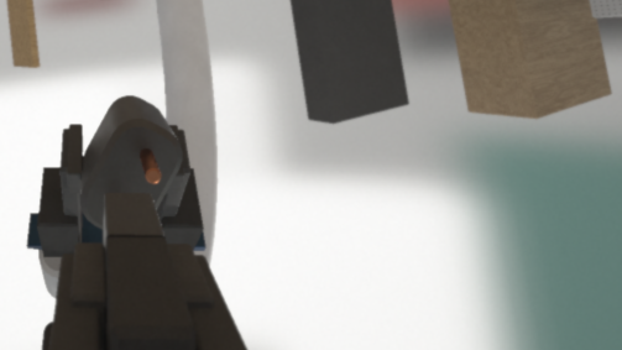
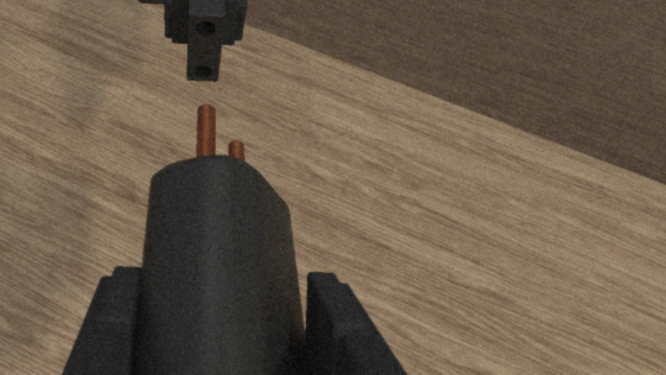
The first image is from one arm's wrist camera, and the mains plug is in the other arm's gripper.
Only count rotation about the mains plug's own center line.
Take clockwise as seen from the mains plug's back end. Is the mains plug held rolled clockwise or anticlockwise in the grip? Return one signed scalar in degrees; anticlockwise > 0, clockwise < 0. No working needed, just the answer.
28

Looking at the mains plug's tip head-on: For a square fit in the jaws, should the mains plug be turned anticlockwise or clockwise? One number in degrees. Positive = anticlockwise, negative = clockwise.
28

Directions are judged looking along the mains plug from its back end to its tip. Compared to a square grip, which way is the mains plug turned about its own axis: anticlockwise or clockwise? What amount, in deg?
Anticlockwise, 28 deg

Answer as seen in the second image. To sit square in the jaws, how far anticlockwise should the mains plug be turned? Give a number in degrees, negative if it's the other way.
-28
